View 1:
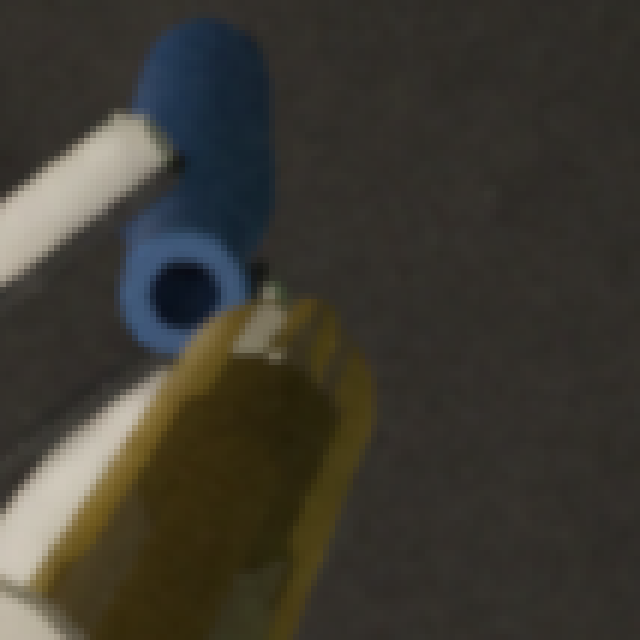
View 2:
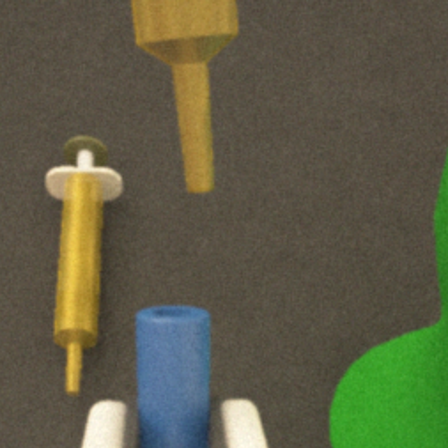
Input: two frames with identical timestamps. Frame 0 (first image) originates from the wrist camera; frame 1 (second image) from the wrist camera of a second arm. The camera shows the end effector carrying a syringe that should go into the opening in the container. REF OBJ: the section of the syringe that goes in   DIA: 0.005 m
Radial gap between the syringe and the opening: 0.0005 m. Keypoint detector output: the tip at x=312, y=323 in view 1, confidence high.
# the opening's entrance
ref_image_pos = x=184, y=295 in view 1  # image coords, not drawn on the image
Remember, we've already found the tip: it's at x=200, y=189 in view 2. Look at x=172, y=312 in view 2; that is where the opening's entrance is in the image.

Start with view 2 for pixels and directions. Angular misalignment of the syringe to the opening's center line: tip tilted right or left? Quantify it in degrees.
Right, 6 degrees
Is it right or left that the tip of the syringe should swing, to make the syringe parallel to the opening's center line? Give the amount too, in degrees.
Left, 6 degrees
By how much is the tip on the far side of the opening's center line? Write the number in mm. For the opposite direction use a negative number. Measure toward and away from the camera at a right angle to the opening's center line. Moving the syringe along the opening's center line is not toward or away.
10
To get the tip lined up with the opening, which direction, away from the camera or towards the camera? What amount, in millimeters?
Towards, 10 mm
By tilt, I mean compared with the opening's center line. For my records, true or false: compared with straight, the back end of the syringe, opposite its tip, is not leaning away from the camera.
True
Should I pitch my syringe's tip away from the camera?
No.
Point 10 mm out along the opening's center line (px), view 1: x=181, y=327
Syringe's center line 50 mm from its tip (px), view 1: x=194, y=552
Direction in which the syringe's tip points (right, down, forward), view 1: [0.22, -0.42, 0.88]
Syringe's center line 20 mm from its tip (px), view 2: x=187, y=40
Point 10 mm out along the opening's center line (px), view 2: x=172, y=242
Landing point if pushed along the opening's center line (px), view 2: x=200, y=300
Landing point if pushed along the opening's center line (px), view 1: x=308, y=268
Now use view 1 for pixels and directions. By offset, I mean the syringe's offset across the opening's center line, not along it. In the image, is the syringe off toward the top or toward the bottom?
Top
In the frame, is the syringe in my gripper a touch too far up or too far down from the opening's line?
up
